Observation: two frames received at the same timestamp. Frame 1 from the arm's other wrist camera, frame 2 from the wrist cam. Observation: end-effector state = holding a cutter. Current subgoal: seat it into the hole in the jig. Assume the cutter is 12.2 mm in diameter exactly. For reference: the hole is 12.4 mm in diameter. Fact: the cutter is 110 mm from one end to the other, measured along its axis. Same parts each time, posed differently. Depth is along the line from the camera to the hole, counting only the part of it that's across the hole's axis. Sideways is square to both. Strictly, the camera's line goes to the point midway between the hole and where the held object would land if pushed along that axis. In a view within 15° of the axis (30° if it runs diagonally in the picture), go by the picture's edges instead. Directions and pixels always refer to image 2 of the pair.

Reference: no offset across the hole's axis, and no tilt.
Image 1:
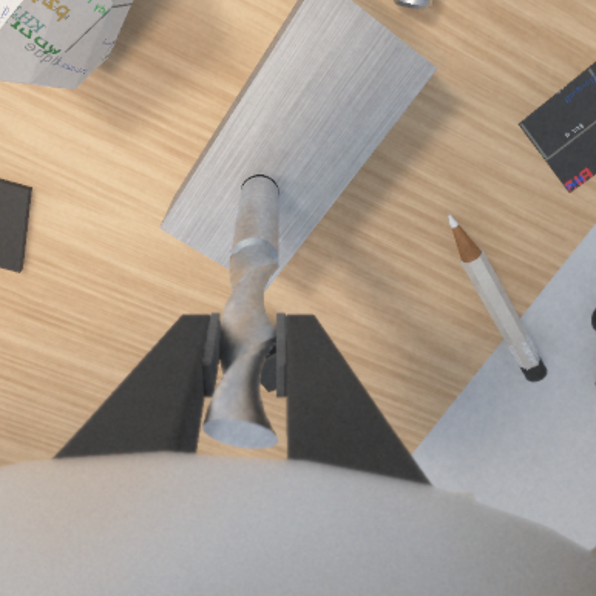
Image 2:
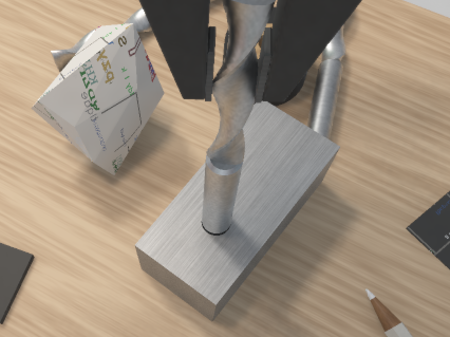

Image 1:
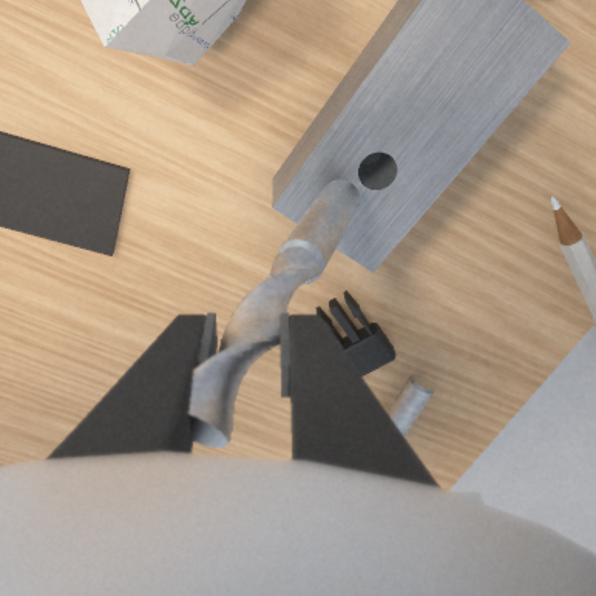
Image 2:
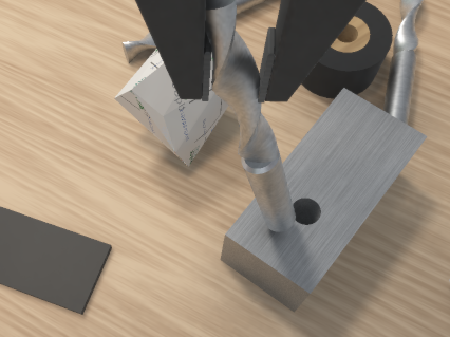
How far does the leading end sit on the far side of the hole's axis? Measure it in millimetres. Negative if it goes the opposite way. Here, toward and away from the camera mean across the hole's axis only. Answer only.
-10.6

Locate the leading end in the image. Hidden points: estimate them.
[280, 219]

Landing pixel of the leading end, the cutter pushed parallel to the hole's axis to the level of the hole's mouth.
[278, 224]

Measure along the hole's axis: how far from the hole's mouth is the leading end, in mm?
5.2 mm

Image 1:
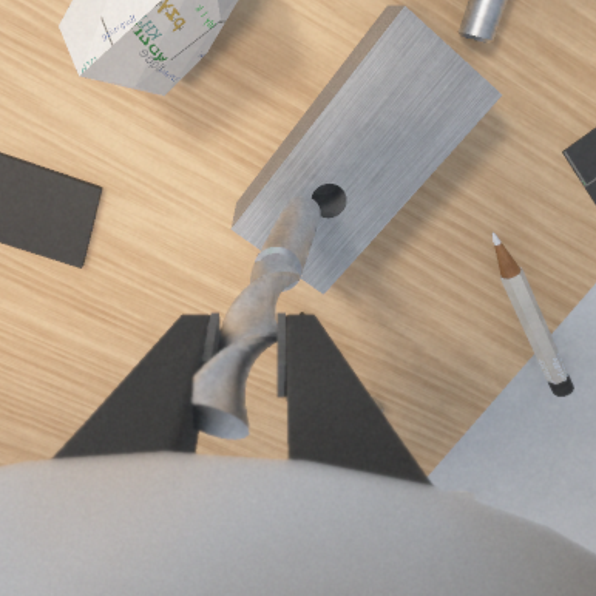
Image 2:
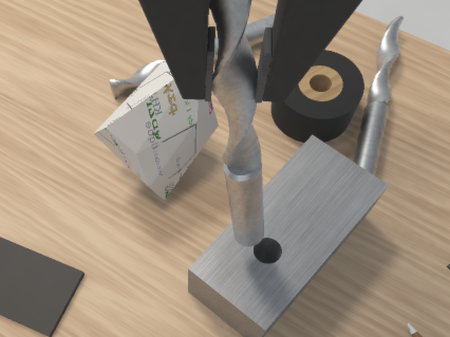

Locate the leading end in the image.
[249, 234]

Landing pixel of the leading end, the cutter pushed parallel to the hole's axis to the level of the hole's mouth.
[245, 248]

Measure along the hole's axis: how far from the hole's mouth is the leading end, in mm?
14.0 mm

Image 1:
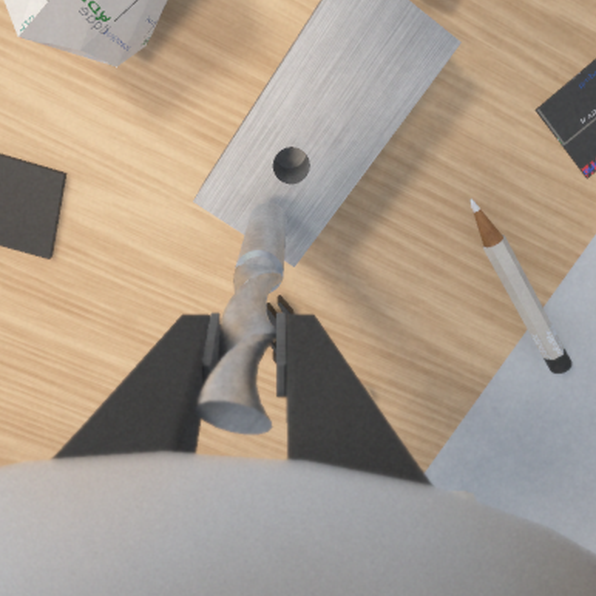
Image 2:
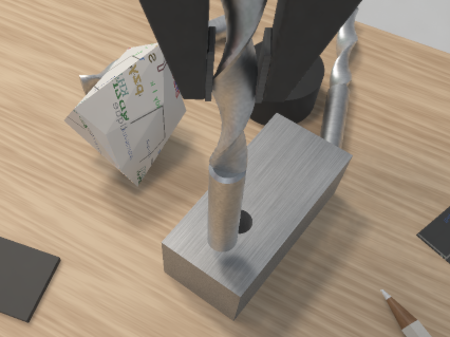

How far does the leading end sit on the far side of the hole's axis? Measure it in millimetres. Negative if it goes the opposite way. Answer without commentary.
-16.4

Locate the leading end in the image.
[222, 240]

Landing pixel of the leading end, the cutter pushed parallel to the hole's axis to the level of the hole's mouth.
[220, 251]

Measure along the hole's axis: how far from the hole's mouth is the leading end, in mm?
10.6 mm

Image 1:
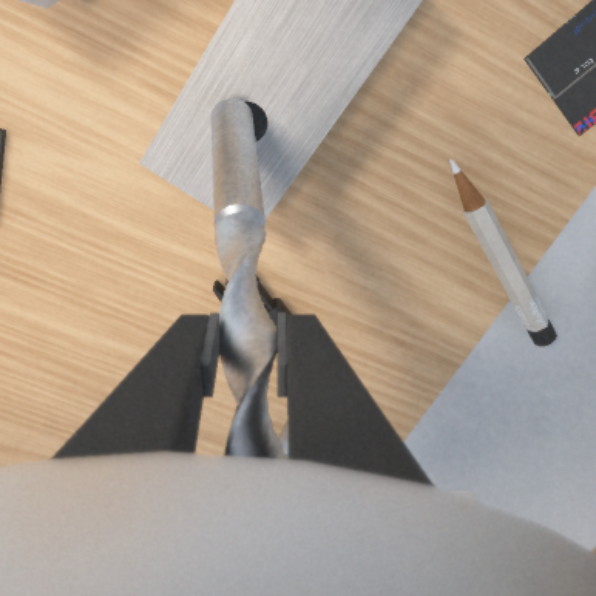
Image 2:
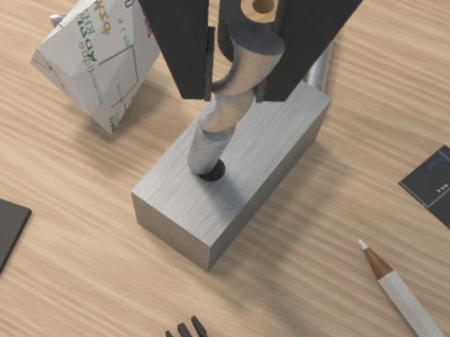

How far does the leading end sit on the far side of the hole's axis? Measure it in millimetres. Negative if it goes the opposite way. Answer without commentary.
2.6

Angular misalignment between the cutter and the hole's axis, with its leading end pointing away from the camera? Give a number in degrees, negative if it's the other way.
20

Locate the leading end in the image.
[201, 160]

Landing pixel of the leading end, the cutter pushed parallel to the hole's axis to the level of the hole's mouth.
[200, 163]

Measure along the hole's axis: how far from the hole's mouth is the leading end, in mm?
2.1 mm
